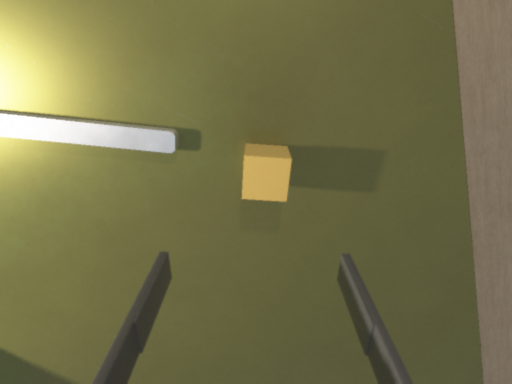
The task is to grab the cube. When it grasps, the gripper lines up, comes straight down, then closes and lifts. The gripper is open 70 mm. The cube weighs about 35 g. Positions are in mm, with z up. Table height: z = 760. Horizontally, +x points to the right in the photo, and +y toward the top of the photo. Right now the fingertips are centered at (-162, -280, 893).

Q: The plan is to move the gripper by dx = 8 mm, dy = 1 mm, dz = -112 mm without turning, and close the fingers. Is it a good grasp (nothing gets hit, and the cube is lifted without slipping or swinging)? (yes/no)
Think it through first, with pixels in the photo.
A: Open fingertips: (221, 170) and (312, 171)
Their height above the table: 22 mm
Way in: clear.
The fingers overlap it by 12 mm from their tips.
Width at the pads: 34 mm
Once gripped, the pads press on it head-on.
Weight: about 35 g
Center of mass: (265, 171), 2 mm horizontally from the middle of where it's gripped
The pads can hold that.
Answer: yes

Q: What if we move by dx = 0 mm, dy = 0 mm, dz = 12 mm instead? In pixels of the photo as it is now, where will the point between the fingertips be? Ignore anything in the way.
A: (254, 285)

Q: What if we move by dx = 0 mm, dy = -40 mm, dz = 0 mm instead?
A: (254, 334)
